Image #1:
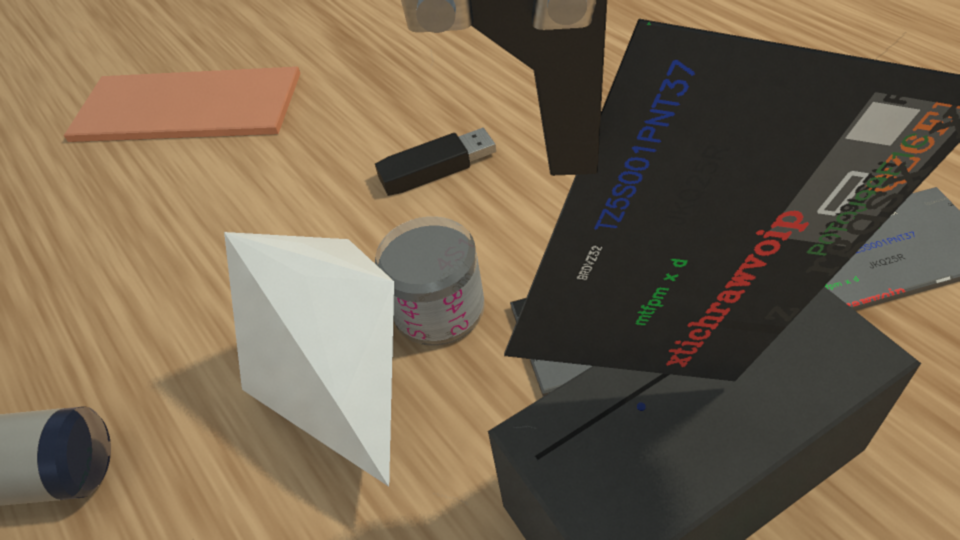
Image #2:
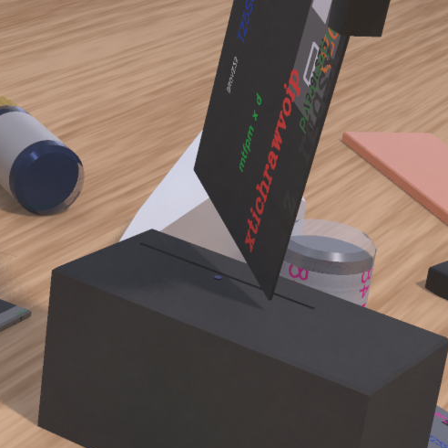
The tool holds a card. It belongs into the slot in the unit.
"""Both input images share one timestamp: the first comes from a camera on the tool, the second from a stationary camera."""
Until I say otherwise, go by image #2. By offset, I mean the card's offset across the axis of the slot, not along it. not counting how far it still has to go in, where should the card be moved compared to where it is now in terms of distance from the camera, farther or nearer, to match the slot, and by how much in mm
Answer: nearer, 2.9 mm

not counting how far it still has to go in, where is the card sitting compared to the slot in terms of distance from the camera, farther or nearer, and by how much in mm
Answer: farther, 2.9 mm

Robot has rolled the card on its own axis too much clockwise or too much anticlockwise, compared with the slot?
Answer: clockwise

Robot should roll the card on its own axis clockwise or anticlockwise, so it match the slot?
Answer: anticlockwise

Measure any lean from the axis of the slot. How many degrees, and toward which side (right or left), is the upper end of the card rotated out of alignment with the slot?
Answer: 5° to the right

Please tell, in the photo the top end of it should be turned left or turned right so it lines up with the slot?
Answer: left

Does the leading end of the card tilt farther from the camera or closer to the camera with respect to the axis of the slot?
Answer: Farther

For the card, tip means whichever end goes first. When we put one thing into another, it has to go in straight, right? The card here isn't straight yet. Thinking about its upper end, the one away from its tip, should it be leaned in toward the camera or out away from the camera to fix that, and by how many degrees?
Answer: Out away from the camera, 16 degrees.
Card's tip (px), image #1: [621, 367]
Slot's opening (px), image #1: [631, 396]
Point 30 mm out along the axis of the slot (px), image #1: [639, 322]
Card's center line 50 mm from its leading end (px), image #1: [716, 225]
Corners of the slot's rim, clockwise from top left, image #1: [538, 453], [714, 340], [717, 343], [541, 457]
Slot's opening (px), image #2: [224, 275]
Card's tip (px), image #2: [230, 232]
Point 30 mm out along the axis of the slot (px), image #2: [240, 165]
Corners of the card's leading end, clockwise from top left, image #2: [194, 173], [198, 173], [269, 297], [266, 297]
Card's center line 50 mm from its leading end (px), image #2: [274, 68]
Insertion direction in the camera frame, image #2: [-0.14, 0.90, 0.42]
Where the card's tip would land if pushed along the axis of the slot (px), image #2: [225, 270]
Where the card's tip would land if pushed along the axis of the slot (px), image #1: [619, 392]
